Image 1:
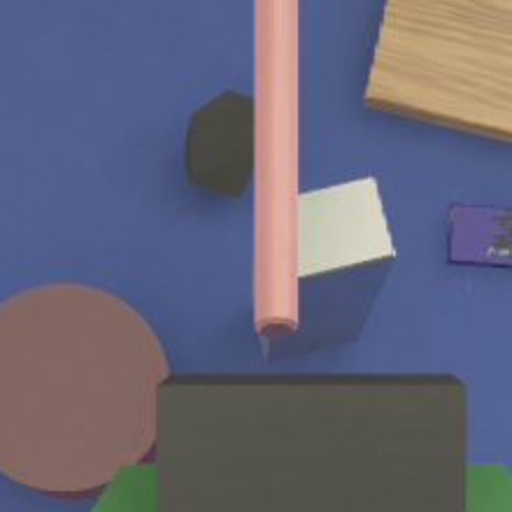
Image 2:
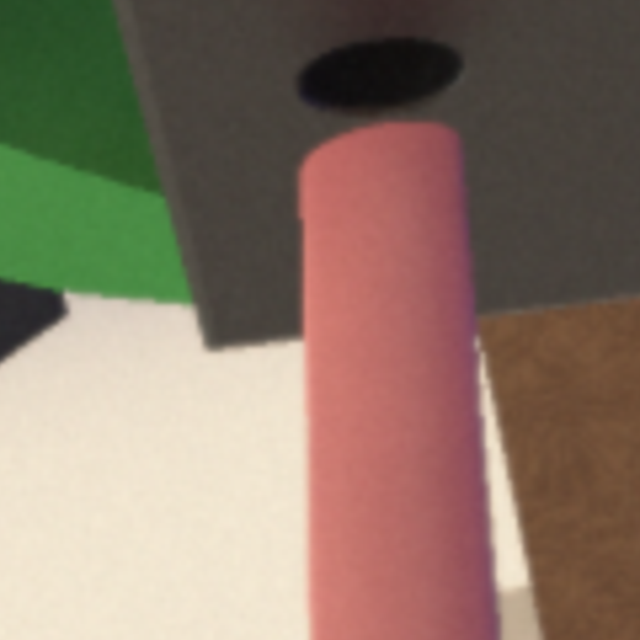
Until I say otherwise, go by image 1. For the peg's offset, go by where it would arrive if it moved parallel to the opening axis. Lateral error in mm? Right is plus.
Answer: 1.6 mm
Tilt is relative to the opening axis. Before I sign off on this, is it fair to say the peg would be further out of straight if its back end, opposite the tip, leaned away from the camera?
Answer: Yes
